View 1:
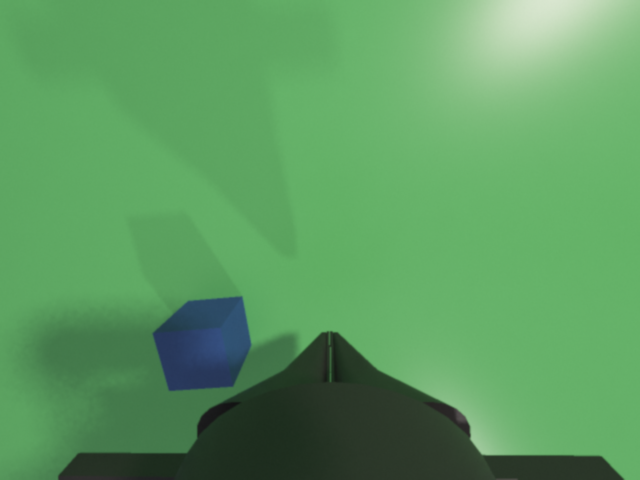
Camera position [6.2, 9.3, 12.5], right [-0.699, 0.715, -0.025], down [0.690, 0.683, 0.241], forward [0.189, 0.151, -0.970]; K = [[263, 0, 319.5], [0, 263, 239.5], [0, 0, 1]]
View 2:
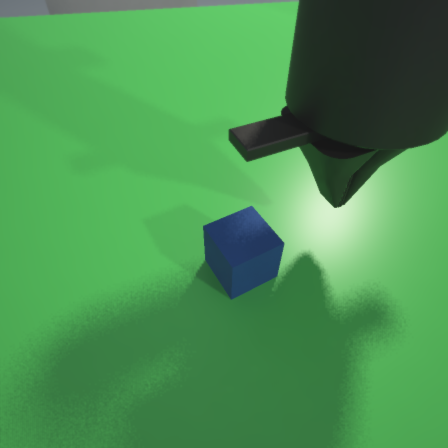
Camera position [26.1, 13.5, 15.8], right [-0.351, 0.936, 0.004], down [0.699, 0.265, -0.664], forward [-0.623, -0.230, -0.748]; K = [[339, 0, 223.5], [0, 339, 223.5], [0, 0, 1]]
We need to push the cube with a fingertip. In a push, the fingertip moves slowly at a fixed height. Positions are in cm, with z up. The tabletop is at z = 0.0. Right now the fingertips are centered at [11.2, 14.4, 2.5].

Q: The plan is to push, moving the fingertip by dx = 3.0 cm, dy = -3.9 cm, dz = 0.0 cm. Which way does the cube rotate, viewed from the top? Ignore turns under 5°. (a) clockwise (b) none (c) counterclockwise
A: c
